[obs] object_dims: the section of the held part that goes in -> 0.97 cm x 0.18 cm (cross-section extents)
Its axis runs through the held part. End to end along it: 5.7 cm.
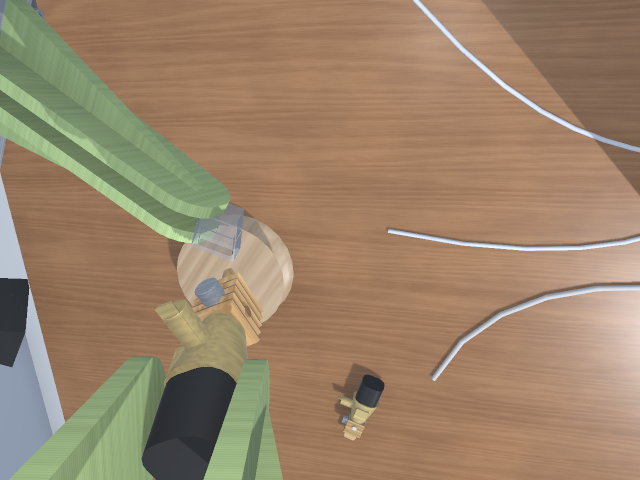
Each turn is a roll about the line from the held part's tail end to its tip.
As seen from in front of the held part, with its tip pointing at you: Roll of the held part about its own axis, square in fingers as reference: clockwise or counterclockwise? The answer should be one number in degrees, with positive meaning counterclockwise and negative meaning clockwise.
-26.3

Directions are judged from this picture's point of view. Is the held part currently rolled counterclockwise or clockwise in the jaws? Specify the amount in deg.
26.3° counterclockwise

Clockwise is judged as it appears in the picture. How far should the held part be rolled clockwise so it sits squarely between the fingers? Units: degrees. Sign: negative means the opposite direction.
+26.3

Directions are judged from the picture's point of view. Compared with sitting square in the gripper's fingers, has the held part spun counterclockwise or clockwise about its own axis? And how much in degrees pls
26.3° counterclockwise
